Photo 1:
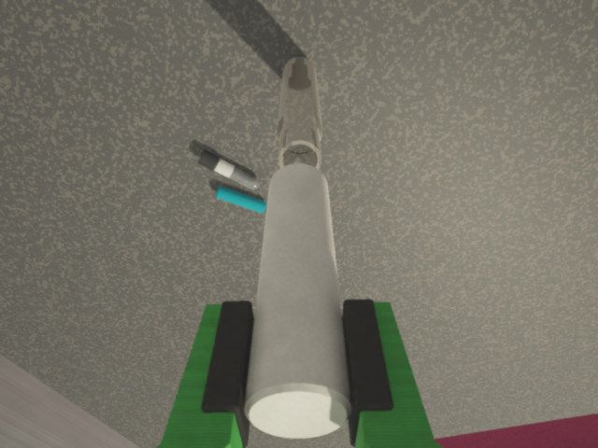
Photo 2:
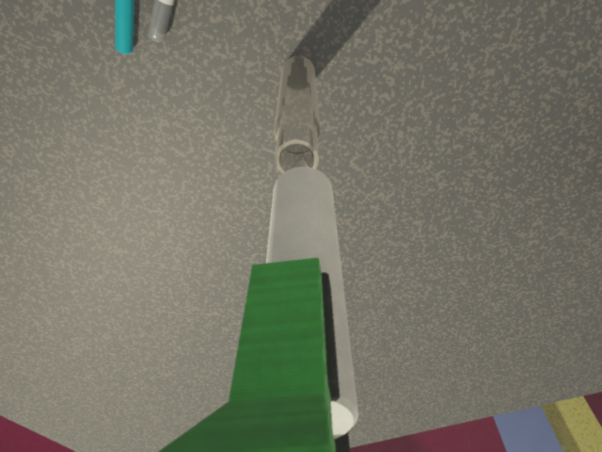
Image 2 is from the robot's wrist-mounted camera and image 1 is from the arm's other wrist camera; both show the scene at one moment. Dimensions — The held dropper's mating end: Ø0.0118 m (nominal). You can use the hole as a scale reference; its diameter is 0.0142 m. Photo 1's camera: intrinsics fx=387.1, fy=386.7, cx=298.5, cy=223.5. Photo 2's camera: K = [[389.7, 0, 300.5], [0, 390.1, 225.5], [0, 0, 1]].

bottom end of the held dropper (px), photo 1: (298, 159)
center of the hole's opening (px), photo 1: (299, 160)
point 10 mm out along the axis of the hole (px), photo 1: (299, 173)
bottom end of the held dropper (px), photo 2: (302, 162)
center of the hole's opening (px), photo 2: (296, 160)
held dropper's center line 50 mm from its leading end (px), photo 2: (303, 248)
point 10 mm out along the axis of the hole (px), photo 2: (296, 172)
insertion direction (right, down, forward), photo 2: [0.00, -0.62, 0.79]
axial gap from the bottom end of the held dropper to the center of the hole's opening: 4 mm
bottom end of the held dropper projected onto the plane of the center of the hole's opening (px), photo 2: (302, 158)
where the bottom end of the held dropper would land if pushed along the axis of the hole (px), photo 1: (298, 155)

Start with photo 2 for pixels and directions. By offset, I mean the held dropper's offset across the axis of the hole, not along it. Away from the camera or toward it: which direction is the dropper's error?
Toward the camera.

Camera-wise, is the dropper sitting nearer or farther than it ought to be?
nearer
